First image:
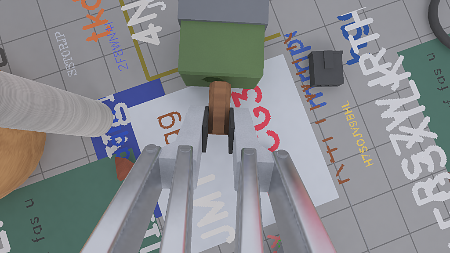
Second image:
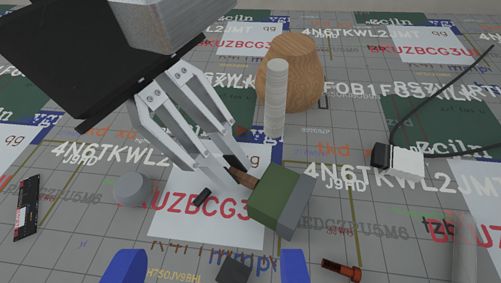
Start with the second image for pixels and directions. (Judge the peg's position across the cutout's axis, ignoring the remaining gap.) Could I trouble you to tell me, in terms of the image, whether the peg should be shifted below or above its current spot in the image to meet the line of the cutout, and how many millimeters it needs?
Above, 4 mm

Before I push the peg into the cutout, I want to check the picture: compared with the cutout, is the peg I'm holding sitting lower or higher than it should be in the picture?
lower

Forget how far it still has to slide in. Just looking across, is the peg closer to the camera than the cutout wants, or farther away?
closer

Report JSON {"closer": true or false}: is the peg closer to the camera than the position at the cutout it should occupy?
{"closer": true}
